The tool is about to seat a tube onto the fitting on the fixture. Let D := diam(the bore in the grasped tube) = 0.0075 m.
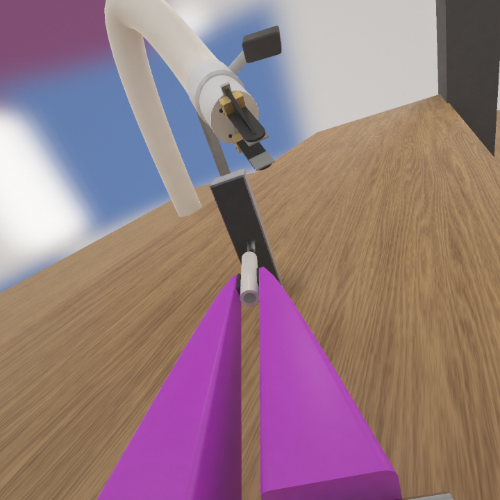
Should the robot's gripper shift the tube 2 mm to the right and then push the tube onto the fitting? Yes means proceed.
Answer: Yes. It's already straight, so go ahead.
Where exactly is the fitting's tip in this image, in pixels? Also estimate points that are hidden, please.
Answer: (251,251)
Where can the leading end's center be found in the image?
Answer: (249,258)
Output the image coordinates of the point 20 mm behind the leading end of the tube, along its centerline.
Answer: (249,272)
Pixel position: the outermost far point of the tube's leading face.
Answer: (249,264)
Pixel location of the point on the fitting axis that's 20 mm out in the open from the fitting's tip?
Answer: (251,263)
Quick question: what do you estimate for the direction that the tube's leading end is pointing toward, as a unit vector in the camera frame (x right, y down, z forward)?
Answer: [-0.01, -0.43, 0.90]
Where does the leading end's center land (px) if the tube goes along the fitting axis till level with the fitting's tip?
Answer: (249,251)
